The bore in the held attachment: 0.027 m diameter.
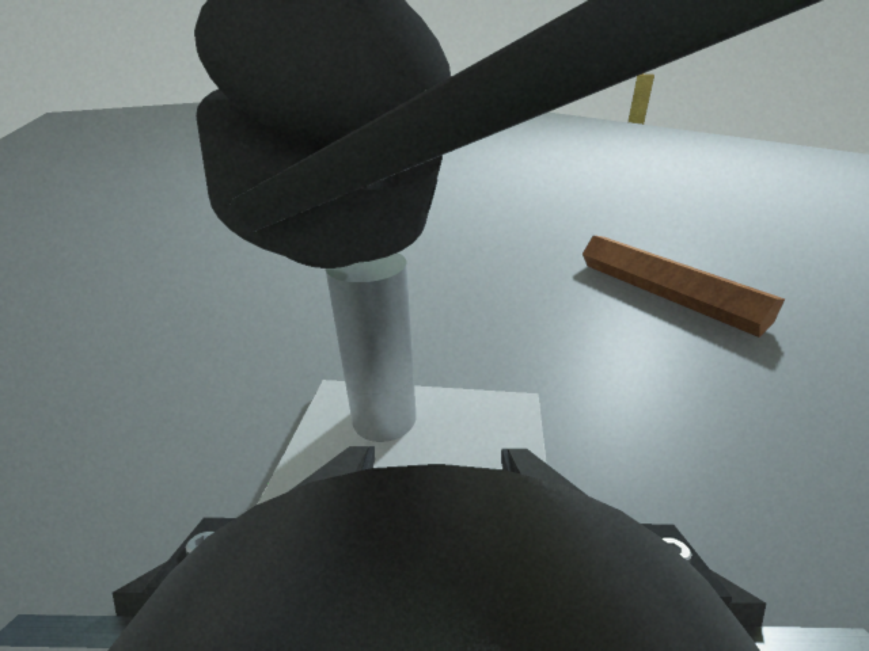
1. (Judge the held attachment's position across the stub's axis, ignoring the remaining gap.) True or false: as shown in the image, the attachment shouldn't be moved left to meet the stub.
True

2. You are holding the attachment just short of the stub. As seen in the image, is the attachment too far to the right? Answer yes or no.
No

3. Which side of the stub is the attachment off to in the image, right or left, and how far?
Left, 11.8 mm

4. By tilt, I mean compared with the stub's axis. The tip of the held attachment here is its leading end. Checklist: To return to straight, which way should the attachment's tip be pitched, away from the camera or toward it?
The tip should be pitched 16° toward the camera.

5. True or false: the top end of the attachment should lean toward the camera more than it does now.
False

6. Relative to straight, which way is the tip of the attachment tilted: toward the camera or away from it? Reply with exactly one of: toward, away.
away

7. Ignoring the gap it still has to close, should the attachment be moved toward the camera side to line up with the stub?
Yes

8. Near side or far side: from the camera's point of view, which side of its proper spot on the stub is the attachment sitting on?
Far side

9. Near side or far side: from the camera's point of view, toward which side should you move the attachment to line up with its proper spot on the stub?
Near side

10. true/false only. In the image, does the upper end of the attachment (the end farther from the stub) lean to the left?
false

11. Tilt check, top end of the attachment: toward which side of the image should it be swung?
Left
